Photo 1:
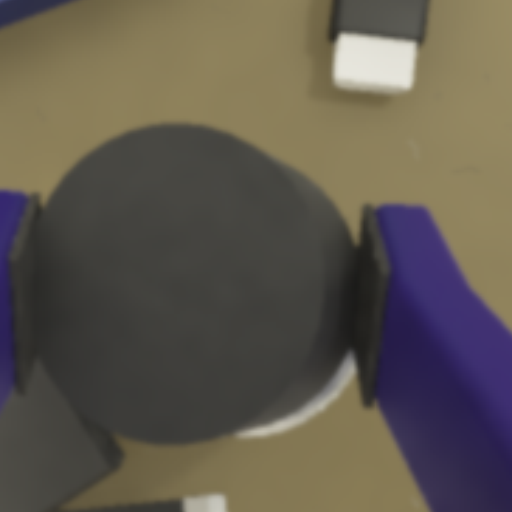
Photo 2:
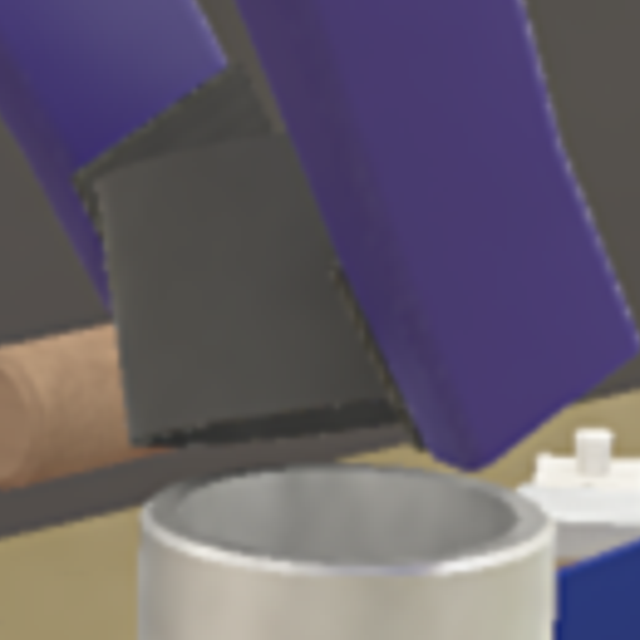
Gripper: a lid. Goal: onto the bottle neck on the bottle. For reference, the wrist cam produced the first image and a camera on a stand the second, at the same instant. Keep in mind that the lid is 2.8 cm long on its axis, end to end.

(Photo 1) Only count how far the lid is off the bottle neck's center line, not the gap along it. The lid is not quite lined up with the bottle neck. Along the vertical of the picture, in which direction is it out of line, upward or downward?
Upward
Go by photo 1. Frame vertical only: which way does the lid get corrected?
Toward the bottom
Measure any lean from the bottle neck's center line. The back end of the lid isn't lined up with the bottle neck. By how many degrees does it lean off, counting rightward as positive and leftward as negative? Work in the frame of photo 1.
-19.3°
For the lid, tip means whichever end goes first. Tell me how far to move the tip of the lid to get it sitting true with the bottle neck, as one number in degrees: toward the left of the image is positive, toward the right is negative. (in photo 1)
19.3°
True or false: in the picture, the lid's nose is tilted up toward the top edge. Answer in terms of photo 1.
False
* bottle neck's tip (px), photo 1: (248, 310)
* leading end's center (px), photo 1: (225, 291)
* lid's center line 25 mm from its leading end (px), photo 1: (174, 284)
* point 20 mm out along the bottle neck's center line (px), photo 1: (253, 311)
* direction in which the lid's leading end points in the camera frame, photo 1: [0.35, 0.05, 0.94]
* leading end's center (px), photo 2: (353, 417)
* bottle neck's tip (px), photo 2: (348, 512)
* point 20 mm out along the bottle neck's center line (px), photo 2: (353, 326)
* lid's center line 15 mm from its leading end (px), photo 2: (334, 277)
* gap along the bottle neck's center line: 8.9 mm
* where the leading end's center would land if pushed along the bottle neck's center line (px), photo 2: (350, 498)
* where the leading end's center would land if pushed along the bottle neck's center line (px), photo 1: (223, 291)
